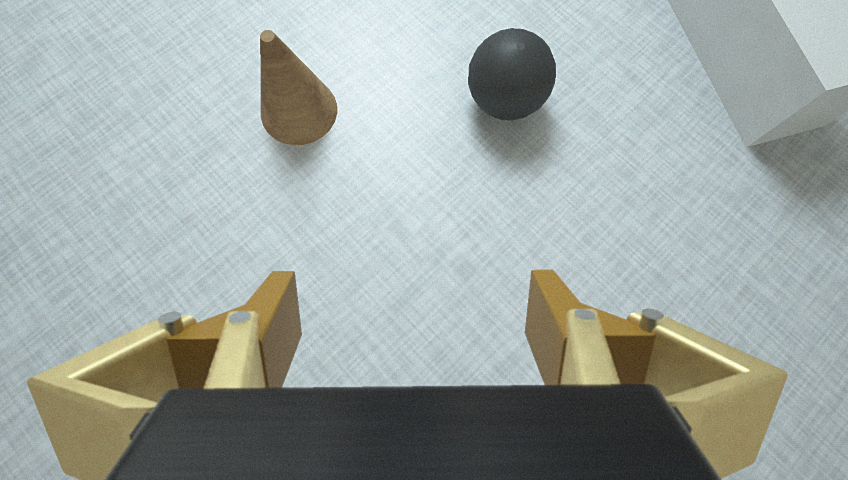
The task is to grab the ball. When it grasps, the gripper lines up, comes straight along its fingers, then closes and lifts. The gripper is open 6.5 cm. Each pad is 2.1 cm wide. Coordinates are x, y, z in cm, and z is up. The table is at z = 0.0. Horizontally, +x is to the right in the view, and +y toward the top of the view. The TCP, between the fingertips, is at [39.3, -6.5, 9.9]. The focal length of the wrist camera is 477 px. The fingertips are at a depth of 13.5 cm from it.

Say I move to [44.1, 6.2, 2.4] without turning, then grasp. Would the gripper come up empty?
No.

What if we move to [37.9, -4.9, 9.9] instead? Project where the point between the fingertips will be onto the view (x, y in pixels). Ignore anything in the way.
[365, 247]
